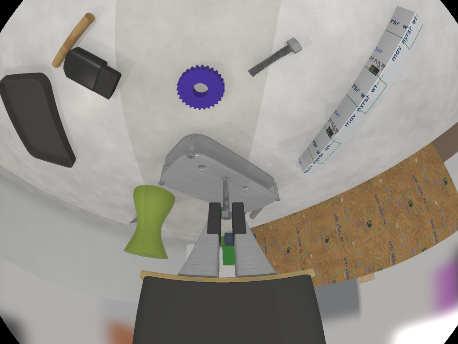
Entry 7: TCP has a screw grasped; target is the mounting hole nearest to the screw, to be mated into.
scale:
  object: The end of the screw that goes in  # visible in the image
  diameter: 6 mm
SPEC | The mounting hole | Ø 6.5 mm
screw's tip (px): (225,180)
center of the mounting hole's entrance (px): (225,178)
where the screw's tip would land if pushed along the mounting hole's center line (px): (225,178)
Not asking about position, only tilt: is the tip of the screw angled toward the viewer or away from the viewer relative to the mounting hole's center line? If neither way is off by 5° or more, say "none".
none
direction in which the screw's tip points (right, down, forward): [-0.04, -0.83, 0.55]
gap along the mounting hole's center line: 1.9 mm
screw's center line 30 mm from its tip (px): (226,209)
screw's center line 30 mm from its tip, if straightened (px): (226,209)
